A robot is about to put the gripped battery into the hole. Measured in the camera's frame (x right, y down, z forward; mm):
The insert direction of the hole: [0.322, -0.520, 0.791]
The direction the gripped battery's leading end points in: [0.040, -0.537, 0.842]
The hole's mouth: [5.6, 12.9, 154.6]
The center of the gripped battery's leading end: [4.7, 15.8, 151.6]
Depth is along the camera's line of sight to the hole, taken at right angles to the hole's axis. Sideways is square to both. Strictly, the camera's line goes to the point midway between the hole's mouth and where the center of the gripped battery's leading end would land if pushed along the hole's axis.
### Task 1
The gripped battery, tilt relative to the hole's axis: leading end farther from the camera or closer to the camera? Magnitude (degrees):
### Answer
Farther, 6.4°
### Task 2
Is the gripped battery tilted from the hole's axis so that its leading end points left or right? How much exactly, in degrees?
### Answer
Left, 15.2°
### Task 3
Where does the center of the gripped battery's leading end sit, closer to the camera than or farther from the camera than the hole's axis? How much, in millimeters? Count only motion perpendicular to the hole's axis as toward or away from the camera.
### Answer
Farther, 1 mm
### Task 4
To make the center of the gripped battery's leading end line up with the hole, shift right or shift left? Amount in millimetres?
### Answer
Left, 1 mm
